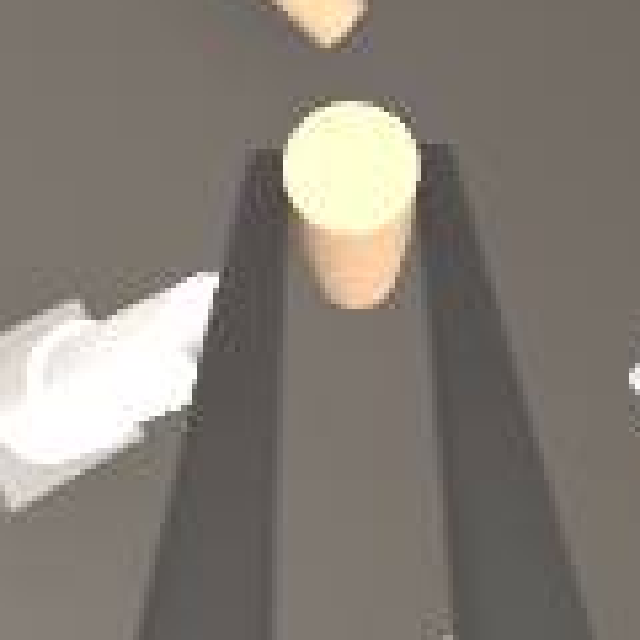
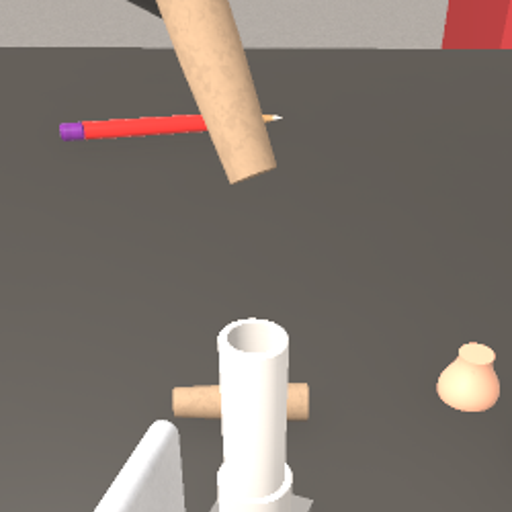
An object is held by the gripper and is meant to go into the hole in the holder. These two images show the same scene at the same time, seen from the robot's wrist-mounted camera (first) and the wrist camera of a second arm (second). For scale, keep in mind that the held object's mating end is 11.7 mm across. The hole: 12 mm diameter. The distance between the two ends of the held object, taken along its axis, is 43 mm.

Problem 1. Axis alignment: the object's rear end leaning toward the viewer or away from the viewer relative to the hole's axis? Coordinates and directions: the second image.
away

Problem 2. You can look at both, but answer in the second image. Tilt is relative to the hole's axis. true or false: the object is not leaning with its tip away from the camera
true

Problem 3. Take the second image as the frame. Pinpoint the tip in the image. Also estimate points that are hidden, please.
(253, 175)

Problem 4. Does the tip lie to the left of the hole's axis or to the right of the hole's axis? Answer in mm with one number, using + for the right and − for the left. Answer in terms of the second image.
0.3

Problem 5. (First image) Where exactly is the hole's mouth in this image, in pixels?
(217, 331)

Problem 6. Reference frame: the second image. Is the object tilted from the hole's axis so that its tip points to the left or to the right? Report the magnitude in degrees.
right, 21 degrees

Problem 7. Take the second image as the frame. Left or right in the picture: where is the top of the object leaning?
Left

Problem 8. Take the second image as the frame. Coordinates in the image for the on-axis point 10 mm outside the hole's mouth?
(253, 298)

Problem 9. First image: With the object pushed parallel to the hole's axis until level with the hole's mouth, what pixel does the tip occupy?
(214, 326)

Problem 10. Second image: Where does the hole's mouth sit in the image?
(253, 337)

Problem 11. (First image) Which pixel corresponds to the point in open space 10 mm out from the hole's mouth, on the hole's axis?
(252, 317)

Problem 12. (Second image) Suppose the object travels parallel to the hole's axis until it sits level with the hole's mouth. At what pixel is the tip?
(254, 335)

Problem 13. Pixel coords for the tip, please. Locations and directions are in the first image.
(356, 268)

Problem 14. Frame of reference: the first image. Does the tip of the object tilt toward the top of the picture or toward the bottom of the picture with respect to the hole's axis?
down

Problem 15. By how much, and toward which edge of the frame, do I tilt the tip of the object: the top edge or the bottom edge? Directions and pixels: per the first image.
12° toward the top edge
